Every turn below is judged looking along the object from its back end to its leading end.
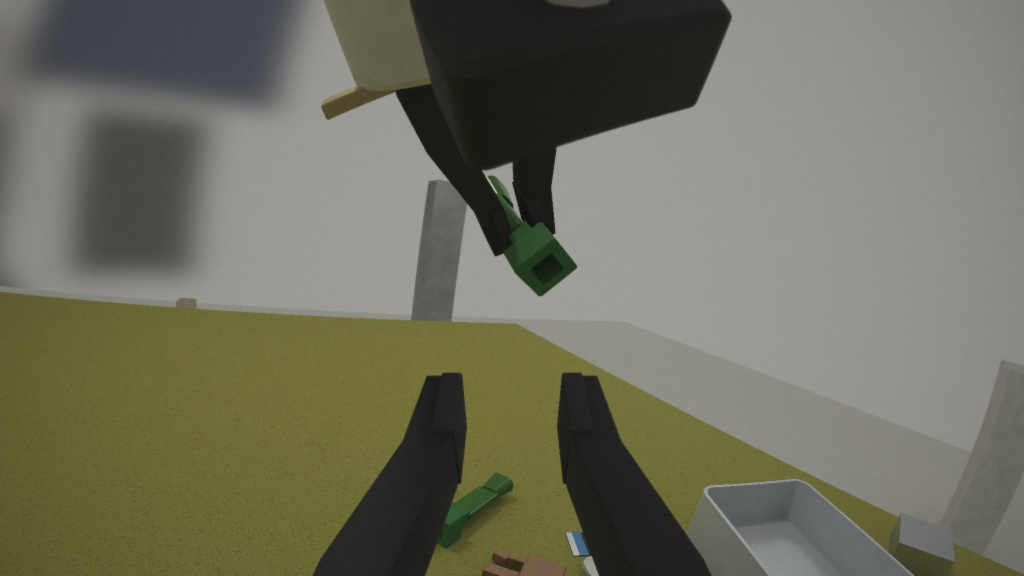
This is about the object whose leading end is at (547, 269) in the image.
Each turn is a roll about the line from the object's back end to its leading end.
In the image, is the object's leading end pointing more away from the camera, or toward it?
Toward

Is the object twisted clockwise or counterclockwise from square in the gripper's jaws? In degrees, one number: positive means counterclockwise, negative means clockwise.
-22
